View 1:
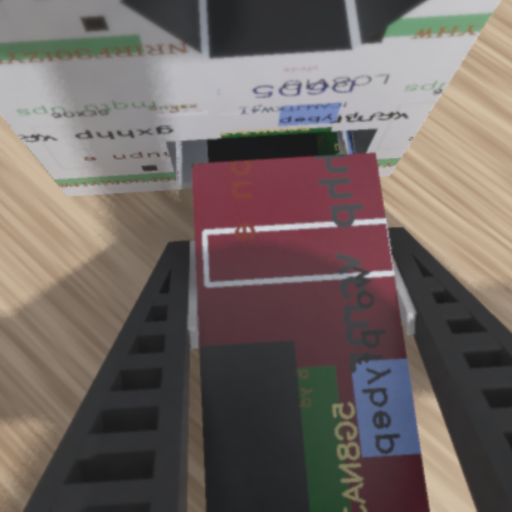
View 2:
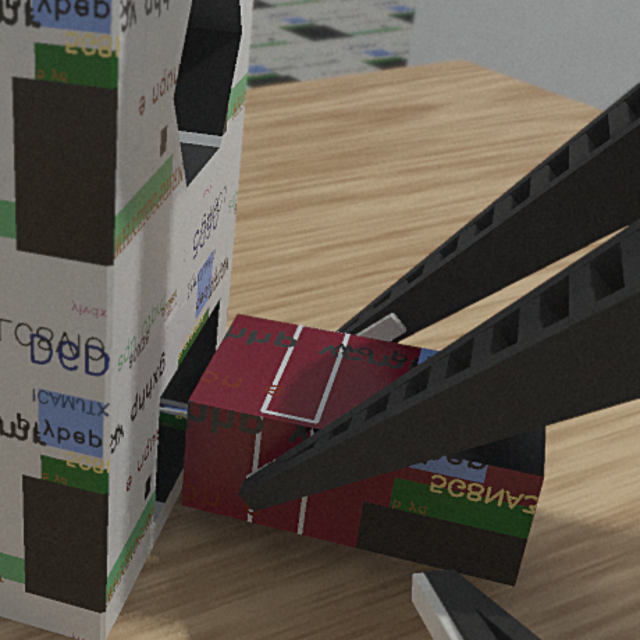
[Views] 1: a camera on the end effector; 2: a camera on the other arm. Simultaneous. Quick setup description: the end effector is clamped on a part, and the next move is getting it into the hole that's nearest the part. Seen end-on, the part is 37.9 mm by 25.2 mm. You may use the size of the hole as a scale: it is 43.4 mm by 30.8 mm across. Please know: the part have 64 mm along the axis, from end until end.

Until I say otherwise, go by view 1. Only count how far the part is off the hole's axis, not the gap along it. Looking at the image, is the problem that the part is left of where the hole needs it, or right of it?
It's right of it.
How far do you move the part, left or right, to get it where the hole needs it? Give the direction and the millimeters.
2 mm left
